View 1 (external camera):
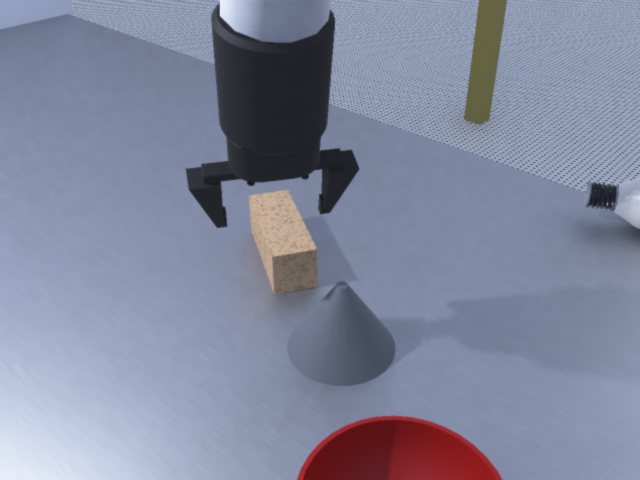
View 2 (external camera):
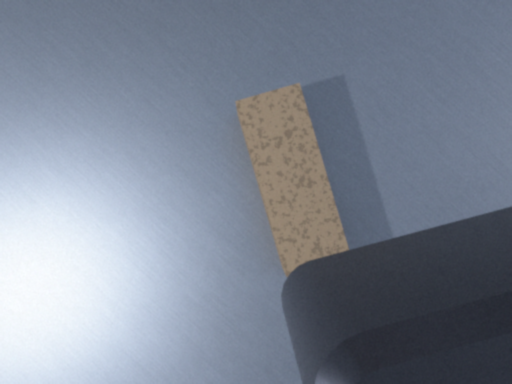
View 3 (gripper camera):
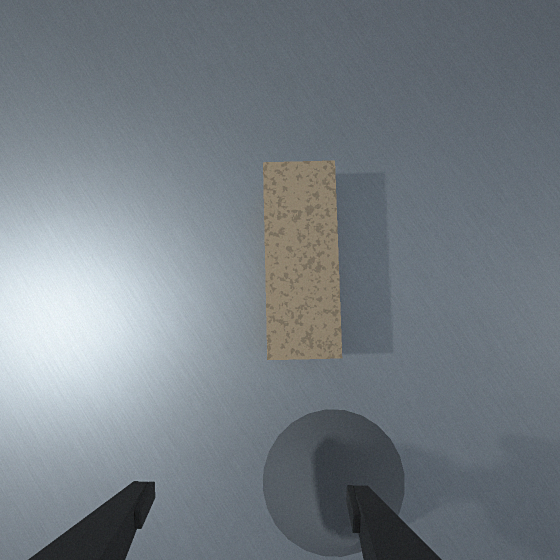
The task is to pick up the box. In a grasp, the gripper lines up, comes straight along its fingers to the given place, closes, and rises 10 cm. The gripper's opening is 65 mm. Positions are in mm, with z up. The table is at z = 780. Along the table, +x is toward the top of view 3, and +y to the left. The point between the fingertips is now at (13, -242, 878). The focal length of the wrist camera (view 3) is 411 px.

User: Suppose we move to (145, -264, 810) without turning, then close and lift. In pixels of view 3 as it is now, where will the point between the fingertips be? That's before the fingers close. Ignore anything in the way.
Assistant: (303, 178)

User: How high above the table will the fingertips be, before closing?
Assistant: 30 mm

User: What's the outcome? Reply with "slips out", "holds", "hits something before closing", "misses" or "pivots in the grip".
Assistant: holds
